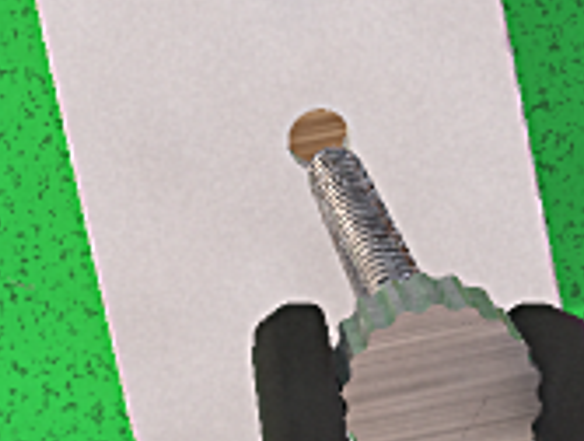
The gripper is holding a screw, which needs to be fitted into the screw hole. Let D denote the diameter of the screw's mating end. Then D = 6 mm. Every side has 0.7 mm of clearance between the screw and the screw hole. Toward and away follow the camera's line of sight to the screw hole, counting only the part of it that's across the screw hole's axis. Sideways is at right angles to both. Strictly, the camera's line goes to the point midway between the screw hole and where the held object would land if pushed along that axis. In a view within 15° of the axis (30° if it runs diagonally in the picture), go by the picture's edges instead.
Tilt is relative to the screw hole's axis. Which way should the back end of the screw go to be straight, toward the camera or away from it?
Toward the camera, by 2°.
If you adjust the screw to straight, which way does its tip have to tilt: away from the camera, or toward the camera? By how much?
Away from the camera, 2 degrees
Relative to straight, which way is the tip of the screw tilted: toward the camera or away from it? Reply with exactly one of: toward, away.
toward
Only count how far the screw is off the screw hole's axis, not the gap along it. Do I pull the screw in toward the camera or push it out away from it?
Push it out away from the camera, 1.3 mm.
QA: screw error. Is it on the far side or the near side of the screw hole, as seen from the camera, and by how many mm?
Near side, 1.3 mm
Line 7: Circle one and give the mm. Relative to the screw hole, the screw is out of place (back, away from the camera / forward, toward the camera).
Forward, toward the camera, 1.3 mm
